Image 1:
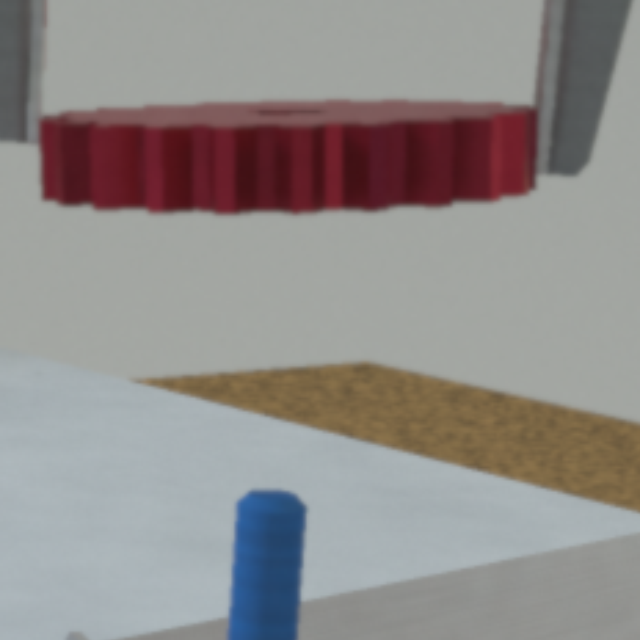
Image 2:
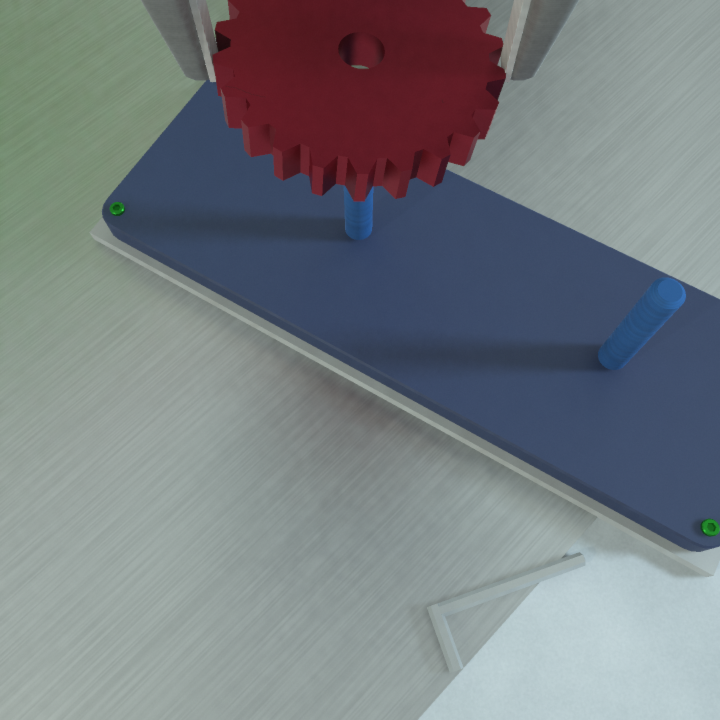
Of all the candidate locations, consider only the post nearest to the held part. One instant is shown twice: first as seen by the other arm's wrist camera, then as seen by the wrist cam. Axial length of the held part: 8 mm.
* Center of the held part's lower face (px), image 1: [287, 192]
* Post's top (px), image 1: [272, 494]
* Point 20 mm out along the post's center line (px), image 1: [285, 306]
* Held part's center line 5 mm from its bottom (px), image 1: [287, 143]
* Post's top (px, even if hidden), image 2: [358, 141]
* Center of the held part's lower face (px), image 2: [358, 82]
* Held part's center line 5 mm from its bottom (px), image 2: [360, 63]
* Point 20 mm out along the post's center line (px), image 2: [358, 79]
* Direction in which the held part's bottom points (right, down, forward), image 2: [-0.08, 0.36, 0.93]
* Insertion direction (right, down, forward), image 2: [0.00, 0.37, 0.93]
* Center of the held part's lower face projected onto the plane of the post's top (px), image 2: [358, 178]
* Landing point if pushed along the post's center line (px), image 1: [268, 474]
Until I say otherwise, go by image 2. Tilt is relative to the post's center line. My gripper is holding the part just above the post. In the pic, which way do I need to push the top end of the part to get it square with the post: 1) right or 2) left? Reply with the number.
2
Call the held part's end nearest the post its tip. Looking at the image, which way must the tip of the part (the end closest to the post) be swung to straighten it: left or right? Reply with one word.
right
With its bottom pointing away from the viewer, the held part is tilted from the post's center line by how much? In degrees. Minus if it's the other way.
0
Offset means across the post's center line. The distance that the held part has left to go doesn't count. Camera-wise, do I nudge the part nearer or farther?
farther
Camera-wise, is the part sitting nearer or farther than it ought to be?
nearer
